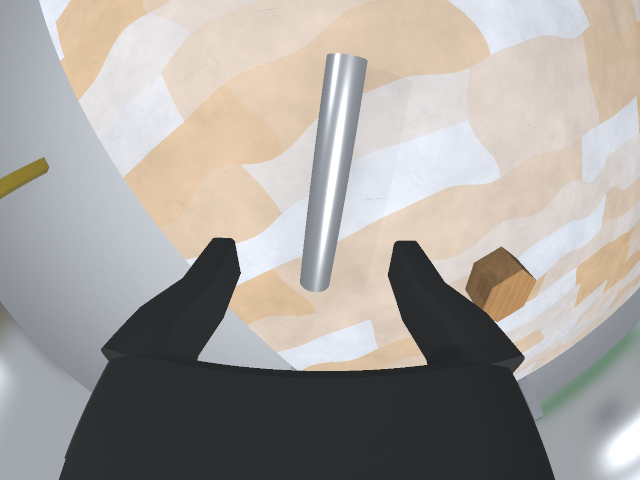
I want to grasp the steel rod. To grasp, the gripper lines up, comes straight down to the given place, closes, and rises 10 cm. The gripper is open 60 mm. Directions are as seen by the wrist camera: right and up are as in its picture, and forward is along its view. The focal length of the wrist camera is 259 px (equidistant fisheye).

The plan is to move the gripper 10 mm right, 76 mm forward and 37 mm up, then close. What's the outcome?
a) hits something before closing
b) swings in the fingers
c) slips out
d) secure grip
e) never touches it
e
